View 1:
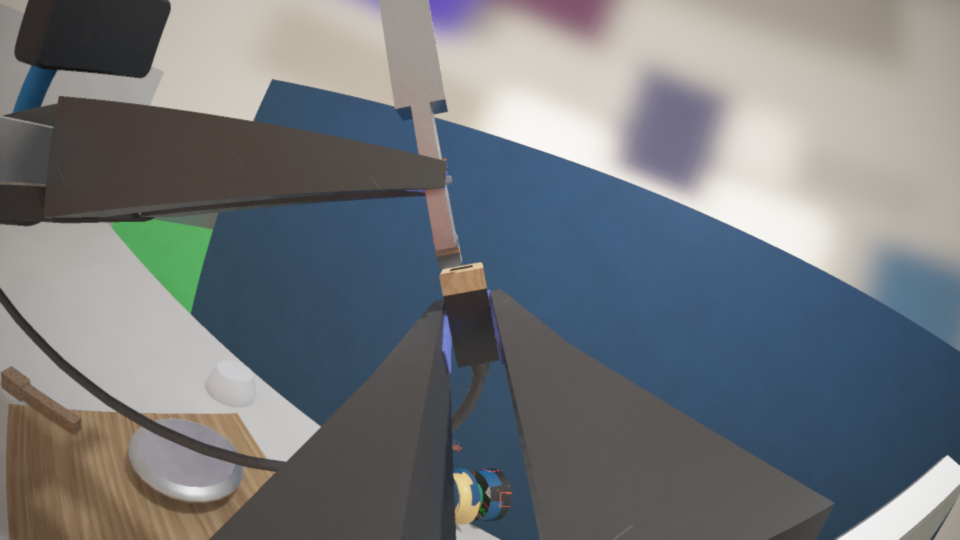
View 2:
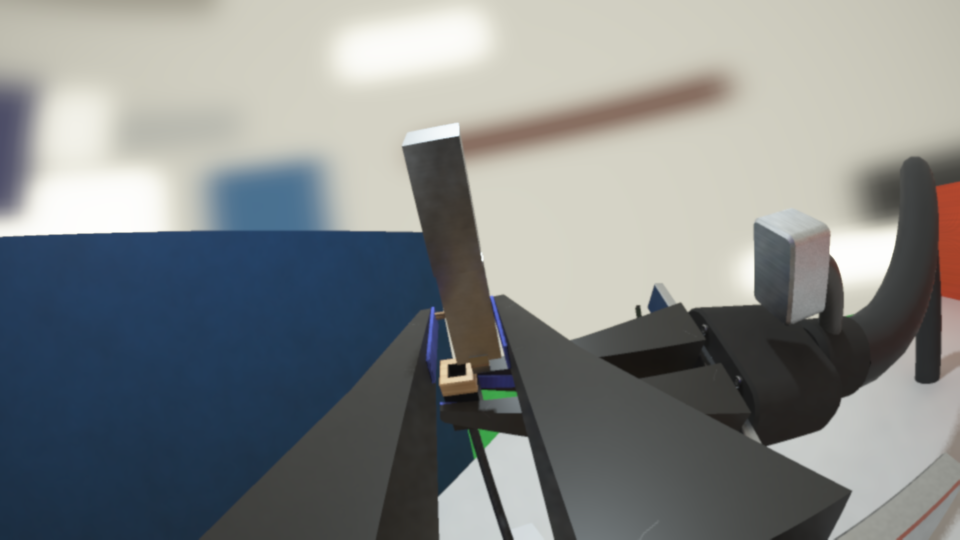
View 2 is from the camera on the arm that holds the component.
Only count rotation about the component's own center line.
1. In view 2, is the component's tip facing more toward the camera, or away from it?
Away
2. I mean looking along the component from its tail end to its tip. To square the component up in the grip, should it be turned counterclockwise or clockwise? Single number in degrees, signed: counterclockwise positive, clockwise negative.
3
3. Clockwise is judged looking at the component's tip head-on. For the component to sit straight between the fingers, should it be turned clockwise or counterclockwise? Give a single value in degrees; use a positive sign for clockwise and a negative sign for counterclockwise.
3
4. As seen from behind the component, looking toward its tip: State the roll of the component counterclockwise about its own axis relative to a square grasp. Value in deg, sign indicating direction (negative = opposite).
-3
